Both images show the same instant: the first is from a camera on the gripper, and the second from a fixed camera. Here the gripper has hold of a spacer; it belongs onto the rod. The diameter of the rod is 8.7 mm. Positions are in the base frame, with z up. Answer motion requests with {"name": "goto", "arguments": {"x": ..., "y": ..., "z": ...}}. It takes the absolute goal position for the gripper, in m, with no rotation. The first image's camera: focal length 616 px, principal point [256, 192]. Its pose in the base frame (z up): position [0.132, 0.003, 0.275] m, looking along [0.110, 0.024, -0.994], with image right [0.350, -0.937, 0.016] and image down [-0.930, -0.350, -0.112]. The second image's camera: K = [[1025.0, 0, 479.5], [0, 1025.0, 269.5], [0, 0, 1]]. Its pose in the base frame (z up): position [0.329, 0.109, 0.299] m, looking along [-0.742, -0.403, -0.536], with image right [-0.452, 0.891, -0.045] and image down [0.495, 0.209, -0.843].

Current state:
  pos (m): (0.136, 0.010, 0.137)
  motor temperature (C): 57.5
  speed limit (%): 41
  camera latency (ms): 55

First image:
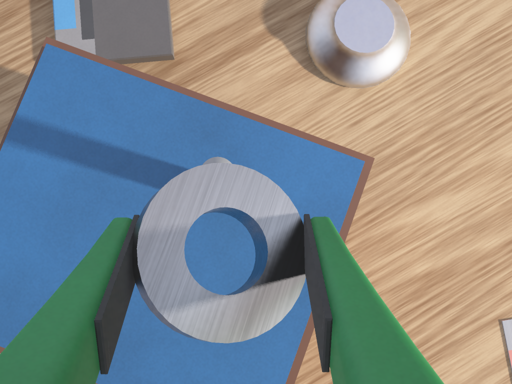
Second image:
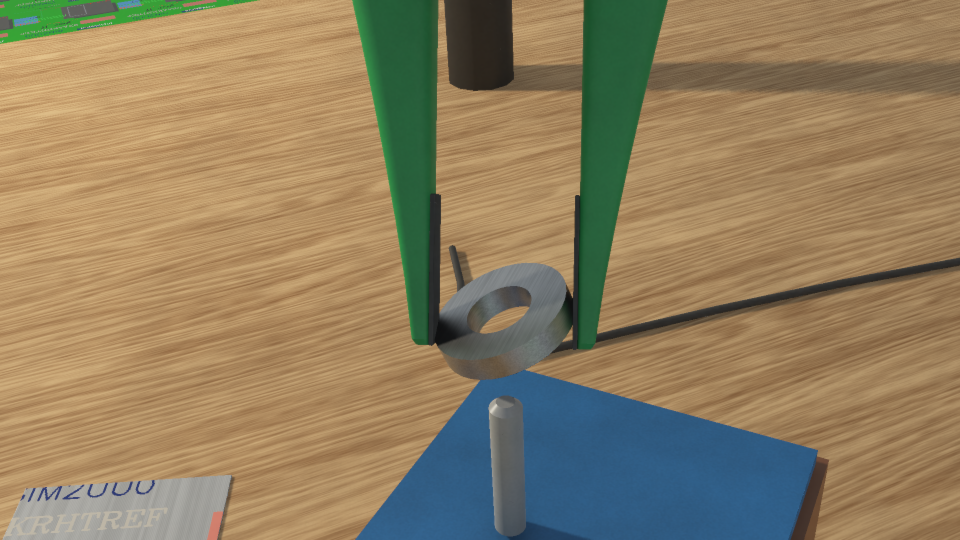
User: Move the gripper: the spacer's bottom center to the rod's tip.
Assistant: {"name": "goto", "arguments": {"x": 0.154, "y": 0.017, "z": 0.128}}
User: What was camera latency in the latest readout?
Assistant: 55 ms
